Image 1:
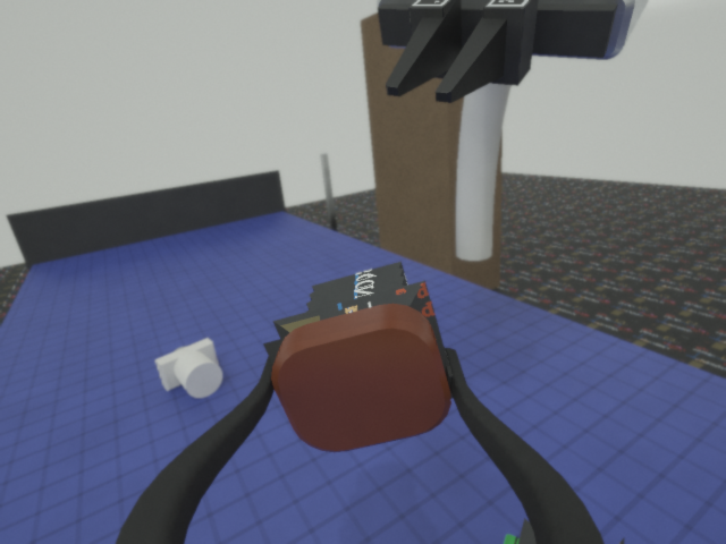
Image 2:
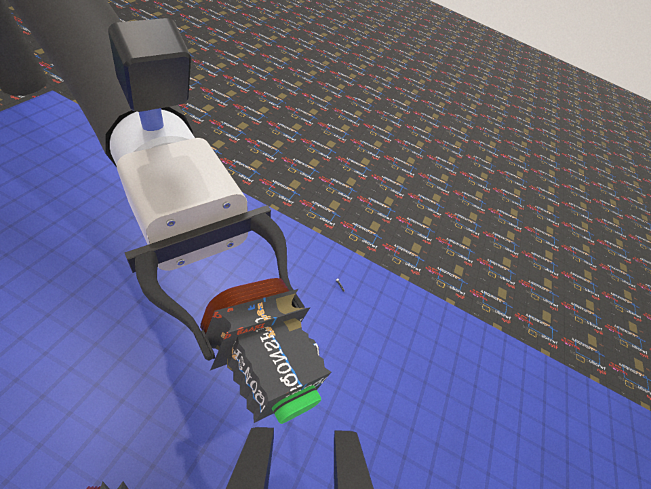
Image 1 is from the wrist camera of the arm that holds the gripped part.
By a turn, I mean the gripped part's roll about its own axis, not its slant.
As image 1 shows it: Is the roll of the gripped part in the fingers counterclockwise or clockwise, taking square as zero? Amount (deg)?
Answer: 18° counterclockwise
